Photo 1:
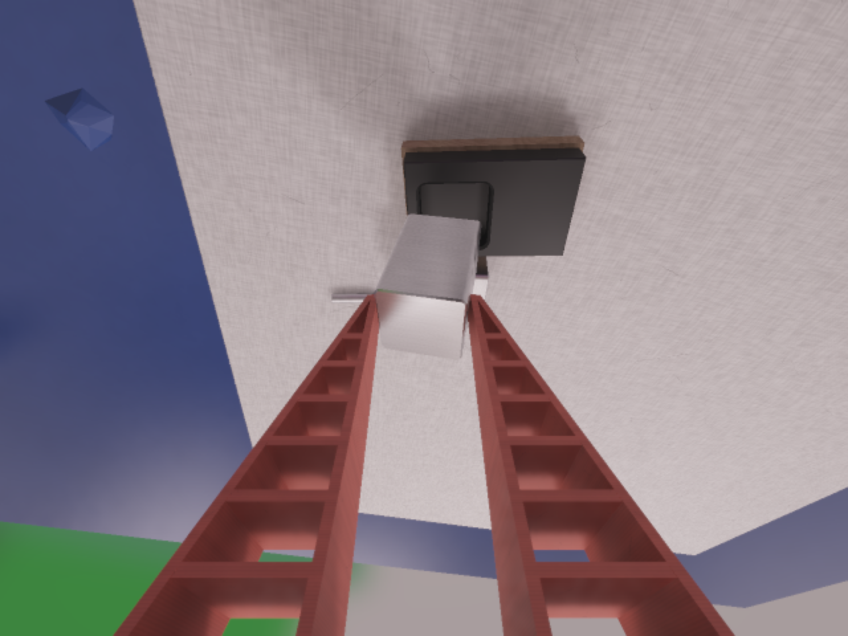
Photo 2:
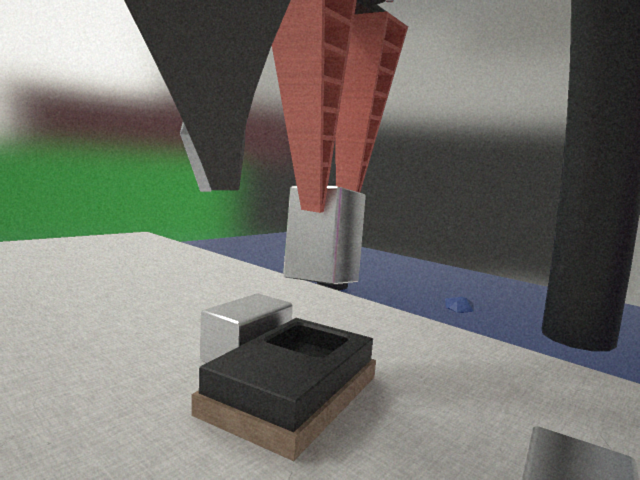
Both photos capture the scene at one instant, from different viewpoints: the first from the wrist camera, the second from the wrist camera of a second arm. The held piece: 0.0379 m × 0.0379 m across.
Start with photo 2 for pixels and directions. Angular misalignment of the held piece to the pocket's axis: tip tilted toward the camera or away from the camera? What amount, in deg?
9° toward
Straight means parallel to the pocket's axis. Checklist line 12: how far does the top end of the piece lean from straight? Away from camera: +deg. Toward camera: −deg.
9°
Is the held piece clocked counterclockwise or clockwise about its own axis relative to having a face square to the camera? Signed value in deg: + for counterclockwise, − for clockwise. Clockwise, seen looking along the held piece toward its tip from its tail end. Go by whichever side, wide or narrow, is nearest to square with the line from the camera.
-30
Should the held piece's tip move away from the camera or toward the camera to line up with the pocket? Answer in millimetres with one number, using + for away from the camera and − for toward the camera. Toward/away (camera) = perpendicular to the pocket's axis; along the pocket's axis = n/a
-4.0
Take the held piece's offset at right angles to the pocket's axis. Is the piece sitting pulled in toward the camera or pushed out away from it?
Pushed out away from the camera, 4.0 mm.
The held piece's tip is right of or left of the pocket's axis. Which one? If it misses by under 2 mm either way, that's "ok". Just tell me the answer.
right
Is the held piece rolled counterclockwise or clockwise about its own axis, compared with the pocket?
clockwise
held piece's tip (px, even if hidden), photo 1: [443, 247]
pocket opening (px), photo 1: [454, 218]
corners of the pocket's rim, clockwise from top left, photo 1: [418, 185], [491, 184], [486, 248], [421, 248]
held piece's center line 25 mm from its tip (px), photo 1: [434, 277]
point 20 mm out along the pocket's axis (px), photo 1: [454, 234]
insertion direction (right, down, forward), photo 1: [0.06, -0.67, 0.74]
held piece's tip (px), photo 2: [321, 279]
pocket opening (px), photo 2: [308, 338]
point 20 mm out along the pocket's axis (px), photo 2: [310, 309]
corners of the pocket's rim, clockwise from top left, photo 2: [263, 340], [297, 321], [350, 336], [320, 358]
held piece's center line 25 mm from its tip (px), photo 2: [324, 241]
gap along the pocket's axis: 39.5 mm
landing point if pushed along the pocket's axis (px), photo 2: [317, 336]
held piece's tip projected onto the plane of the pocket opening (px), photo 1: [444, 213]
